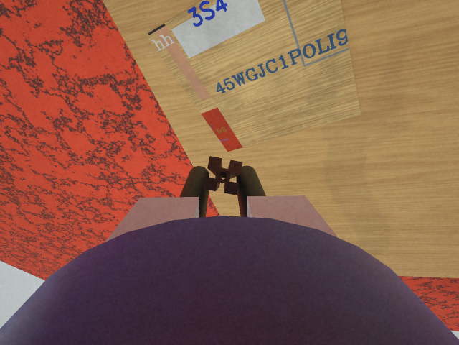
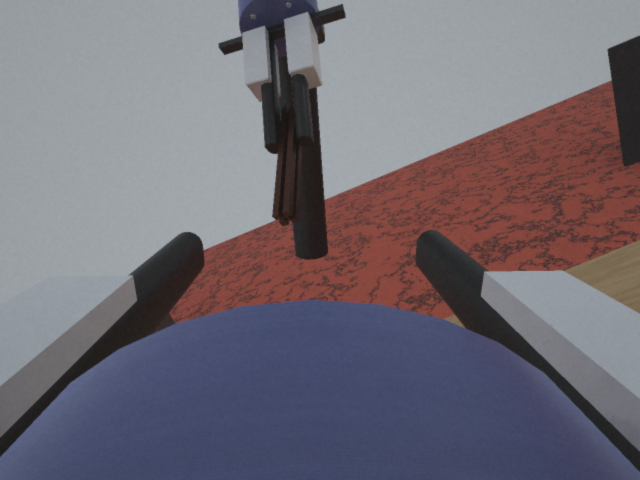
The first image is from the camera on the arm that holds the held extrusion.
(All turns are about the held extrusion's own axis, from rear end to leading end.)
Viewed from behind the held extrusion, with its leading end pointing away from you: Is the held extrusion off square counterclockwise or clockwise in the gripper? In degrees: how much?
clockwise, 11°
